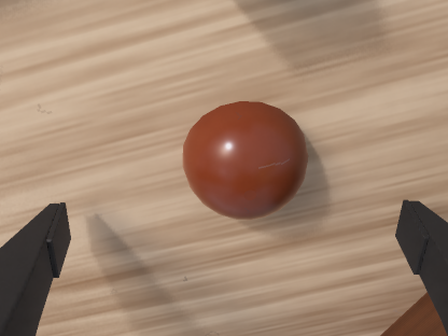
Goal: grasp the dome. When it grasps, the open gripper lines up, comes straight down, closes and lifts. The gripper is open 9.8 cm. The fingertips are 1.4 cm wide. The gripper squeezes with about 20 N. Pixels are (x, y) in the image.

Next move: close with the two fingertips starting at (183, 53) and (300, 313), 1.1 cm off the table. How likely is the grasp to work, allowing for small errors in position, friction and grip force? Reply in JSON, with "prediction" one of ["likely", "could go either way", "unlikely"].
{"prediction": "could go either way"}
